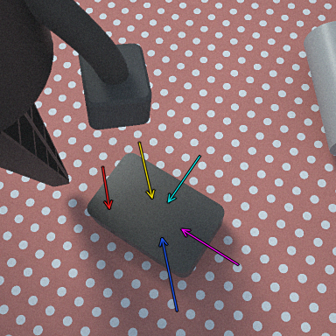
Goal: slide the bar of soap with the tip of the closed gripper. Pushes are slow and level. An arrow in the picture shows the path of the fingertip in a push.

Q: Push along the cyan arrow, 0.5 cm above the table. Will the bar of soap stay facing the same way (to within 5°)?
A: Yes.

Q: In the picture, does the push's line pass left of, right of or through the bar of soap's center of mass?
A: Through it

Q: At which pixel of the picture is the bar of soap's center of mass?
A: [156, 214]

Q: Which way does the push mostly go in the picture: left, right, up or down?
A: down

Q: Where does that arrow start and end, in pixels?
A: From [199, 156] to [168, 201]
